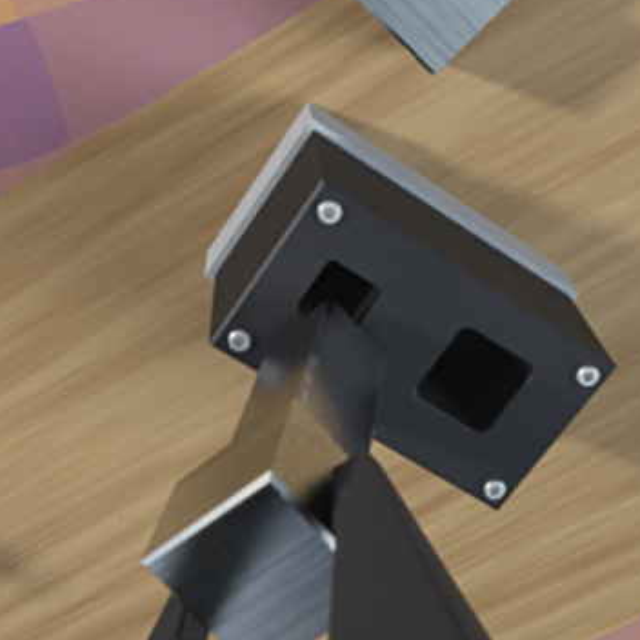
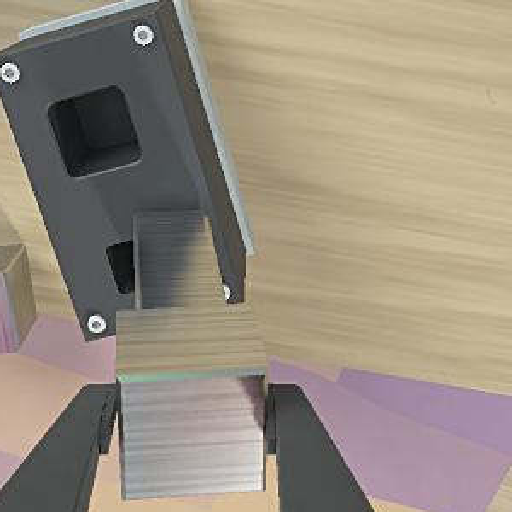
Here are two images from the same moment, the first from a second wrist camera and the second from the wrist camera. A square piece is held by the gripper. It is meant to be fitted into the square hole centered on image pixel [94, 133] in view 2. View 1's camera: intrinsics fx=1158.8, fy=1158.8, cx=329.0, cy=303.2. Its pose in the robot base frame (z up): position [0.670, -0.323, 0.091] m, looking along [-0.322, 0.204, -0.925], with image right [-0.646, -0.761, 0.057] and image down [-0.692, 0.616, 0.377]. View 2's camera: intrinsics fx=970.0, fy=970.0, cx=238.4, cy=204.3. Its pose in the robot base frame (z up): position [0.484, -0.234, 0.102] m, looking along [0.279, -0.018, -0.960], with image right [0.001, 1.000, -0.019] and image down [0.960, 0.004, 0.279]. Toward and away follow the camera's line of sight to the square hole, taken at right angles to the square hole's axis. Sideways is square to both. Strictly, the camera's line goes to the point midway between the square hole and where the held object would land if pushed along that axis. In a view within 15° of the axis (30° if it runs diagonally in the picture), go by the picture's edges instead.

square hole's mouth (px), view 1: (474, 381)
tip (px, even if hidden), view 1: (327, 353)
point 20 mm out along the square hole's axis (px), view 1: (489, 419)
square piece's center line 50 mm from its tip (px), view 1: (297, 457)
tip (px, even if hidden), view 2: (171, 244)
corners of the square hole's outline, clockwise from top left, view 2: (44, 106), (120, 85), (143, 160), (69, 180)
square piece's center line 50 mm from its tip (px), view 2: (181, 332)
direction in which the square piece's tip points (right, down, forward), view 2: [-0.11, -0.38, 0.92]
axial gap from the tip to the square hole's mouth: 3.6 mm
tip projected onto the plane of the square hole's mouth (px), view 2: (172, 240)
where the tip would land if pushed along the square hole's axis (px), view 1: (326, 347)
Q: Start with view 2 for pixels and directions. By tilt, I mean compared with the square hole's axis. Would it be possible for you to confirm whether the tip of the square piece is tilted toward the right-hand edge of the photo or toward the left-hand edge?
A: It is tilted toward the left-hand edge.
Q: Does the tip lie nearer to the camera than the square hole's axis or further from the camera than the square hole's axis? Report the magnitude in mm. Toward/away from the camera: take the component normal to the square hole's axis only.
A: further, 19.2 mm
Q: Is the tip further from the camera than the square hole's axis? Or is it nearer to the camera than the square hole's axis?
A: further
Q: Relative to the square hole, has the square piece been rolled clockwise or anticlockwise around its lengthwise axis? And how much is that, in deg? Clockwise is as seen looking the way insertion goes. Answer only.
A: clockwise, 16°
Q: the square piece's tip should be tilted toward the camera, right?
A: no
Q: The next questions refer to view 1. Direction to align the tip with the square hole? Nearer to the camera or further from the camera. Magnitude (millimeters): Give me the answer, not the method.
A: further, 19.4 mm
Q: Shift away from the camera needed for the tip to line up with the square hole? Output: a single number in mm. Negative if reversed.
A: 19.4
